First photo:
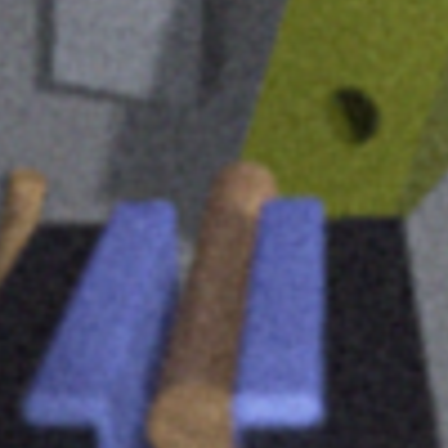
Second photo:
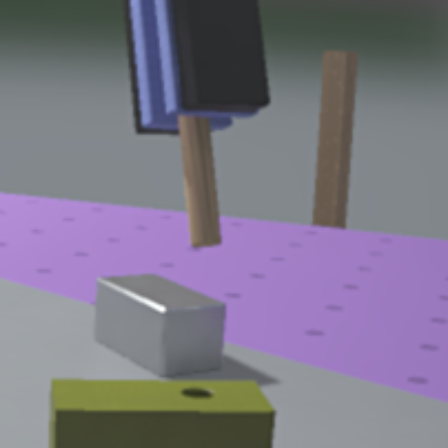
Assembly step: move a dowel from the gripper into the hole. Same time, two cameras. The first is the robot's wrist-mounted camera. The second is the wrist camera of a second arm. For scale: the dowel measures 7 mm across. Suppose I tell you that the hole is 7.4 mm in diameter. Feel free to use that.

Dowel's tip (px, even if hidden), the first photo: [243, 193]
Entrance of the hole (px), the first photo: [349, 117]
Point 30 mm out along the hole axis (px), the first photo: [259, 186]
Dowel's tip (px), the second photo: [206, 245]
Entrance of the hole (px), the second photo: [198, 393]
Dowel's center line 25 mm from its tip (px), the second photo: [195, 135]
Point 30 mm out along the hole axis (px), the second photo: [207, 264]
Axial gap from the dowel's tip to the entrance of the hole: 34.2 mm
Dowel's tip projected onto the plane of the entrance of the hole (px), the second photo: [196, 393]
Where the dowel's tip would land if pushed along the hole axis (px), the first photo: [349, 112]

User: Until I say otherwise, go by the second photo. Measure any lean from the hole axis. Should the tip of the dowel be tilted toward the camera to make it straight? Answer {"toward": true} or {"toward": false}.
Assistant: {"toward": false}

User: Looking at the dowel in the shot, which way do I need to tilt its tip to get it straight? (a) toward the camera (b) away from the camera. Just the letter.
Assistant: b

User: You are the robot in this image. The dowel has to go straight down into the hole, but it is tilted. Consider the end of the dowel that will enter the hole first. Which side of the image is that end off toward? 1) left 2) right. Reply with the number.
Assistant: 2
